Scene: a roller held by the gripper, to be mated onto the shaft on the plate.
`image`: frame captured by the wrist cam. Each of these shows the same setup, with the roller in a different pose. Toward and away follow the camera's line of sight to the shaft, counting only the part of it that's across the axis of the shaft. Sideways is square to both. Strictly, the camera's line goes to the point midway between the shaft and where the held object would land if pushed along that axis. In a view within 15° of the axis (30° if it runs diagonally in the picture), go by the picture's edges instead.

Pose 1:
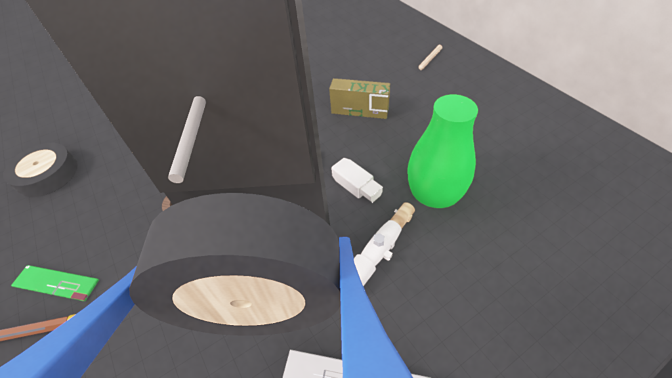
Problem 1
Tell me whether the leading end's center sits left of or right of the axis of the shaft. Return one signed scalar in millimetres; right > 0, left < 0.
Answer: 26.0
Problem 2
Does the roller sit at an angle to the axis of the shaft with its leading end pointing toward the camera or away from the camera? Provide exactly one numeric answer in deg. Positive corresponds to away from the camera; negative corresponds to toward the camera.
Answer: 0
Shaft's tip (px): (175, 178)
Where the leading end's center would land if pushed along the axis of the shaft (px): (257, 172)
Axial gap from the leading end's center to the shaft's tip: 29.2 mm

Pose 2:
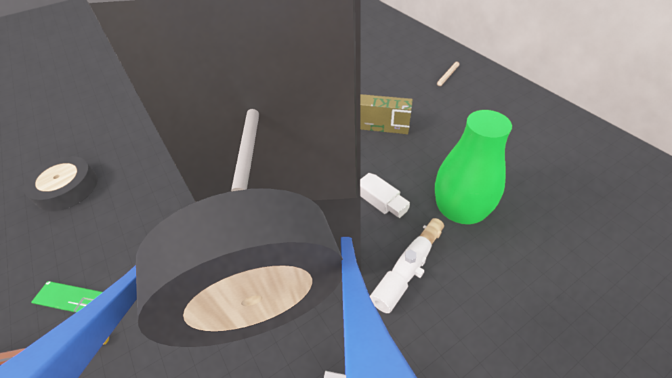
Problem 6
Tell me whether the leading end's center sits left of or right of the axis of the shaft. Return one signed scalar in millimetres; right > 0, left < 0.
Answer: 3.1
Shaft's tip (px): (238, 192)
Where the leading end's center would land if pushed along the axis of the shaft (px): (248, 190)
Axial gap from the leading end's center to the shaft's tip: 22.3 mm

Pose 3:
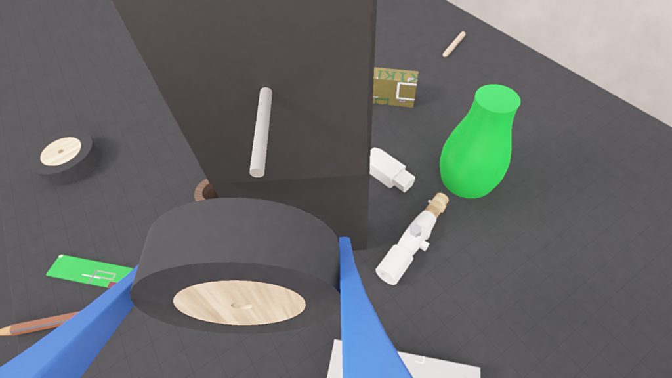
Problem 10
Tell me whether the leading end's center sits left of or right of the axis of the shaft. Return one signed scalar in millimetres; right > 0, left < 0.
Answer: 0.0
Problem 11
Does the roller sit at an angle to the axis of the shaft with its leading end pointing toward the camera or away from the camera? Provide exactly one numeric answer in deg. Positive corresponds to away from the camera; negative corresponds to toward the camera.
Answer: 0
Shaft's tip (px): (257, 172)
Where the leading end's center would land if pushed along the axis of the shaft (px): (257, 172)
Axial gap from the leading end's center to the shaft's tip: 28.6 mm

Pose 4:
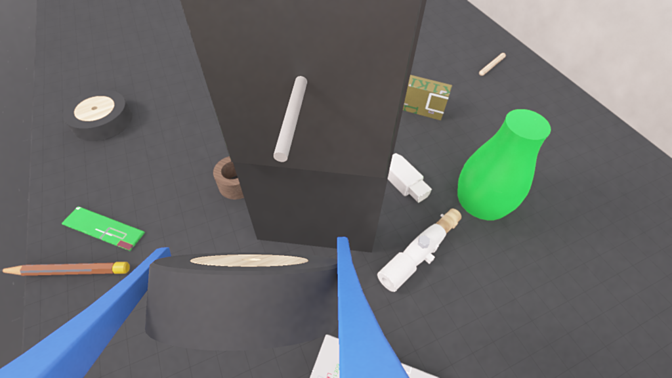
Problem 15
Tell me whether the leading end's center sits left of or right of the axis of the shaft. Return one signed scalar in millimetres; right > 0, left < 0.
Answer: -0.2
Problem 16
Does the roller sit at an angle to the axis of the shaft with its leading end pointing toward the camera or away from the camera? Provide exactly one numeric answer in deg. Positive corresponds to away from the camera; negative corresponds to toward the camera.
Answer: -29
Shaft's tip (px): (280, 157)
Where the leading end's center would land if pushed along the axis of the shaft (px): (278, 163)
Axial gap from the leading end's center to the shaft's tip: 37.6 mm

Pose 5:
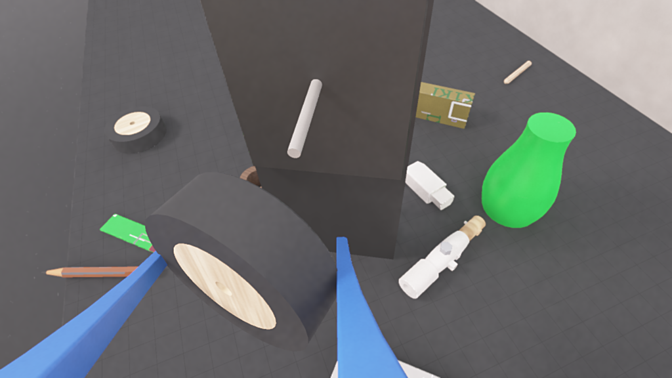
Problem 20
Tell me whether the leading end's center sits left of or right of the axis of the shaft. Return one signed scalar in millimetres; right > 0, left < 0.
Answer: -0.4
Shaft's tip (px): (293, 153)
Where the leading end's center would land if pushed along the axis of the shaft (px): (293, 150)
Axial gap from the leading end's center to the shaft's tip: 38.8 mm
